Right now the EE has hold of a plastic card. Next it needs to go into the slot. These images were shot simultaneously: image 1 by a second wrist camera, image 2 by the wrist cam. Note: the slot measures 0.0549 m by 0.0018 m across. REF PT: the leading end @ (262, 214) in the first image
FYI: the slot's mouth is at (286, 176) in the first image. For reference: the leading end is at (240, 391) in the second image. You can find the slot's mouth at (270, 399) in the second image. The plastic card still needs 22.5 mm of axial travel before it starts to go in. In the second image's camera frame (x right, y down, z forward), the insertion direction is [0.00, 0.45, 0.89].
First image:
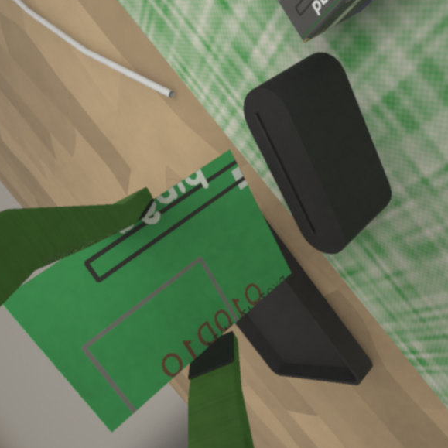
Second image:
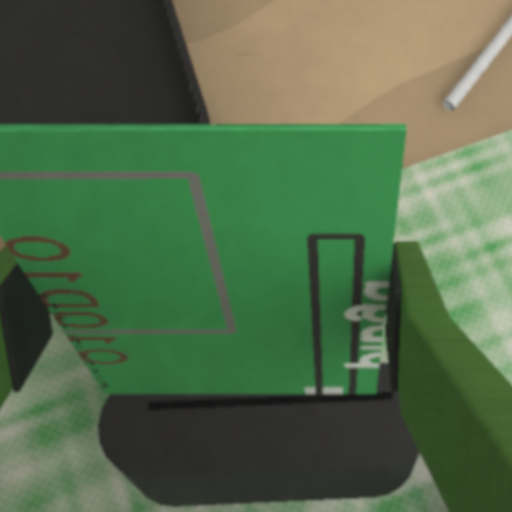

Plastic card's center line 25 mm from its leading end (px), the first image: (213, 252)
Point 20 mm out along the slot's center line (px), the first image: (253, 202)
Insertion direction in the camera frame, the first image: [0.69, -0.58, 0.43]
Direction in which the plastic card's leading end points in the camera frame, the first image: [0.72, -0.57, 0.39]
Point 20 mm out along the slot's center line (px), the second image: (263, 371)
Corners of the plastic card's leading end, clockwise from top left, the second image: (112, 389), (368, 389), (369, 393), (111, 394)
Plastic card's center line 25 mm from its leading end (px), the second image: (226, 341)
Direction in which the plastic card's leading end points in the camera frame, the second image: [0.00, 0.50, 0.86]
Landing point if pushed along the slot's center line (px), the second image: (250, 421)
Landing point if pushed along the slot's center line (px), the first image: (299, 184)

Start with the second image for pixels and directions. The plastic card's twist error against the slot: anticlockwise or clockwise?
The twist error is clockwise.

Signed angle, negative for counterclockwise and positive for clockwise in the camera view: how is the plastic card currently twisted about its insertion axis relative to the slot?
3°

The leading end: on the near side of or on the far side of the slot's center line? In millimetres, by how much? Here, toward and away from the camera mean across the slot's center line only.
4 mm to the near side

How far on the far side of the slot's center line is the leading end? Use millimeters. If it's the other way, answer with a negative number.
-4

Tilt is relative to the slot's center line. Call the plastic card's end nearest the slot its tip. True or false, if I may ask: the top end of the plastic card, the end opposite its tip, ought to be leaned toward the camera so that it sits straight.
True

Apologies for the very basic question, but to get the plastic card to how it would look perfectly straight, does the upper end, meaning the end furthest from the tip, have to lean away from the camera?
No

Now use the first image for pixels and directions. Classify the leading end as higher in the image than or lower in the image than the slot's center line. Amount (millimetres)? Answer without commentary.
6 mm lower

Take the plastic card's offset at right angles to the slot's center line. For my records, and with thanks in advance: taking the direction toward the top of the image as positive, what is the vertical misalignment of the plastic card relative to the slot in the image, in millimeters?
-6 mm
